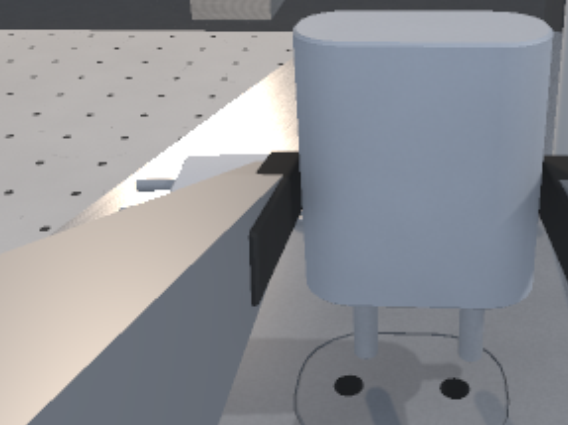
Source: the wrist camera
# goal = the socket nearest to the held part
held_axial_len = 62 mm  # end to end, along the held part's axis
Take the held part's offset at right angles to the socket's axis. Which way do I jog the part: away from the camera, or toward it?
toward
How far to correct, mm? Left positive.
3 mm
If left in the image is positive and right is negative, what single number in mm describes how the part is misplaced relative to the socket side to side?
-3 mm
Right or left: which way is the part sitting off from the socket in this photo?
right
